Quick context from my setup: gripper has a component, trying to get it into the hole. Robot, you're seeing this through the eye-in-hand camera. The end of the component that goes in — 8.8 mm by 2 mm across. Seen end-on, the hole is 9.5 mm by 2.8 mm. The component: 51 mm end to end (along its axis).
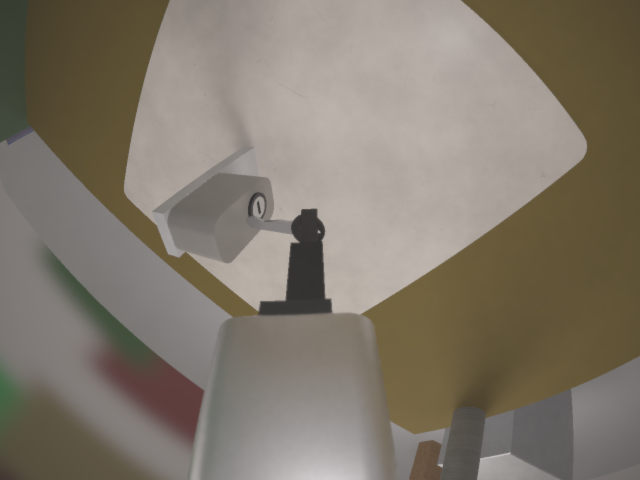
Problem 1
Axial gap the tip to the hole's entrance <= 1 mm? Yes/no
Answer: Yes
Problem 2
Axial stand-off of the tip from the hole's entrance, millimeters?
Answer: 0 mm
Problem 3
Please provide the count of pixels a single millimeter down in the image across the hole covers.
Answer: 1.5
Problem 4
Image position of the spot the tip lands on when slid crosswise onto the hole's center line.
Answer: [259, 207]
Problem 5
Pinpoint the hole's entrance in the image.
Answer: [258, 207]
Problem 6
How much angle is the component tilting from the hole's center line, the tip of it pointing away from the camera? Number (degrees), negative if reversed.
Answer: -5
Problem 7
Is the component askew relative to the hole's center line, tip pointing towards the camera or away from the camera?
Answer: Towards
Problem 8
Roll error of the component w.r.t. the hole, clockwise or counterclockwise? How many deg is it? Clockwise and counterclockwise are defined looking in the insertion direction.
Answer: Can't tell exactly from this view: somewhere between 28° clockwise and 6° counterclockwise. A closer look or another angle would help.
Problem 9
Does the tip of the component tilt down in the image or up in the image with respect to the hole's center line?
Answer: Down
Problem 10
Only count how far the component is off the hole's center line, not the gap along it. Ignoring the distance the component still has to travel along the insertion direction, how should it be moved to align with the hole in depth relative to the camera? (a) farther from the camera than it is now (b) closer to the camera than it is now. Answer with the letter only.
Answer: a
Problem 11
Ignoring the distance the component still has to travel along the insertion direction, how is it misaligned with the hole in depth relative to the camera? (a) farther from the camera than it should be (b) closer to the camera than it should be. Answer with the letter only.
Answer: b
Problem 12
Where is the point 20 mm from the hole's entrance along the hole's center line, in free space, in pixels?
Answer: [285, 212]
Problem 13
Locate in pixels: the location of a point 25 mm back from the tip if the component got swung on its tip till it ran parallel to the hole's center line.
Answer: [281, 227]
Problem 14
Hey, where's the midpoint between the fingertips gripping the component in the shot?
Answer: [310, 227]
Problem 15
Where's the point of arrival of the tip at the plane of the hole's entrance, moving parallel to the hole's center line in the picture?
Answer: [246, 220]
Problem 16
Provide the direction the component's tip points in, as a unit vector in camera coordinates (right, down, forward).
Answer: [-0.95, -0.15, 0.26]
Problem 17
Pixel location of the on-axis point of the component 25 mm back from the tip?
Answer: [283, 226]
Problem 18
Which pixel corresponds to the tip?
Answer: [246, 220]
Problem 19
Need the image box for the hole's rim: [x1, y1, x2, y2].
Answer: [256, 200, 261, 214]
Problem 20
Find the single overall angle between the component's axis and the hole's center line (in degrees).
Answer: 5
